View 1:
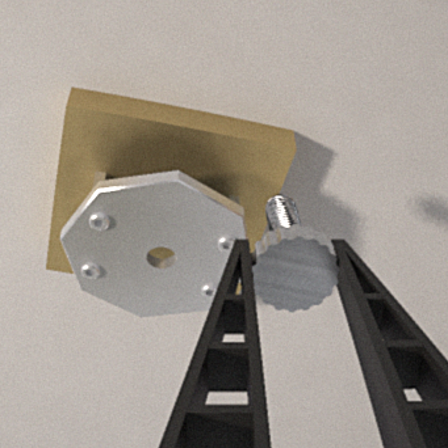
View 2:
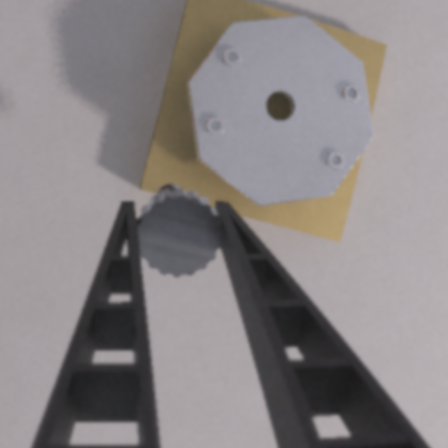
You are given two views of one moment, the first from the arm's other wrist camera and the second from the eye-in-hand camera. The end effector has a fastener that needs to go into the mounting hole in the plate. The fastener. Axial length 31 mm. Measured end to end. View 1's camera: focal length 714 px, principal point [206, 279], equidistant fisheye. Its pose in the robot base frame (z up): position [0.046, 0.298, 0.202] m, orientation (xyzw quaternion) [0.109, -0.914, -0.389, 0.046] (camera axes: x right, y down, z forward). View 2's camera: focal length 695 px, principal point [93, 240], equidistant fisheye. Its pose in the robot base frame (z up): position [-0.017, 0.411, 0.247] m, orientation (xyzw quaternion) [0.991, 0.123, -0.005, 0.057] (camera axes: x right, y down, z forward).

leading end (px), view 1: [280, 207]
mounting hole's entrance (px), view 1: [161, 257]
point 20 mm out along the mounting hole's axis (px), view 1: [158, 311]
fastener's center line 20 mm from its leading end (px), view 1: [289, 248]
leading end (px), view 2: [170, 197]
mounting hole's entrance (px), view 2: [280, 105]
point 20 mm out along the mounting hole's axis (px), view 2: [299, 99]
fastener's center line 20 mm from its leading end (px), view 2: [175, 220]
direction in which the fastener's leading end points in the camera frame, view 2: [0.04, -0.33, 0.94]
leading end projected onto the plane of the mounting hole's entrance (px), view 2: [167, 195]
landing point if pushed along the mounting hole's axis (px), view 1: [278, 187]
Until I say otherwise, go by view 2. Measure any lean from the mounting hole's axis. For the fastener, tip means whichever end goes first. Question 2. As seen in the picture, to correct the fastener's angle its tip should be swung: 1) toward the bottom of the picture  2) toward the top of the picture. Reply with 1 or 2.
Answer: 1
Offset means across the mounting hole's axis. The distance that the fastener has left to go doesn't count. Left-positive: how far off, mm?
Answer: 31.5 mm
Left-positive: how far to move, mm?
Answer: -31.5 mm
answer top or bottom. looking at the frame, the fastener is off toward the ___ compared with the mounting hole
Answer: bottom
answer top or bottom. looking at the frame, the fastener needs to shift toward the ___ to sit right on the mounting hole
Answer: top
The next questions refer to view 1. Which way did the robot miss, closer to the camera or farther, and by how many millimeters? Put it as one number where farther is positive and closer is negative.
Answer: -24.8 mm
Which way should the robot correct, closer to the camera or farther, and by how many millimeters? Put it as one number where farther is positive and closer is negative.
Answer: +24.8 mm
